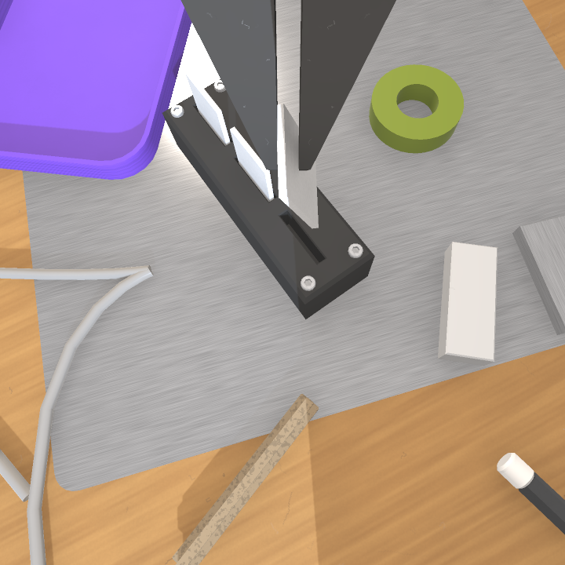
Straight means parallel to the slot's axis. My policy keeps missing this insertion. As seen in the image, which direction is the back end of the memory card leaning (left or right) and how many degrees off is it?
Left, 15.0 degrees
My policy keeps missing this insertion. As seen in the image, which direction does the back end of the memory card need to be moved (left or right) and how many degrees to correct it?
Right, 15.0 degrees
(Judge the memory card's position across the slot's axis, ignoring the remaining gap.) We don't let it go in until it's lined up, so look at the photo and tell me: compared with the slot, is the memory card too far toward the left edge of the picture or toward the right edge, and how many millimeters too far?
Toward the right edge, 4.5 mm
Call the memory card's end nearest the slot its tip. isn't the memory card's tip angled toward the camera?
no
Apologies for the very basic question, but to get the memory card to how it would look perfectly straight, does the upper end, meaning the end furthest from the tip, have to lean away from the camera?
Yes
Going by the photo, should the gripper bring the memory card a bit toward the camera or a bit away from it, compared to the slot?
A bit away from the camera, 2.1 mm.
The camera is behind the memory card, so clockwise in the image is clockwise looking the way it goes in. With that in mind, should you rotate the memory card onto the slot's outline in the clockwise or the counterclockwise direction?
Rotate it in the counterclockwise direction.
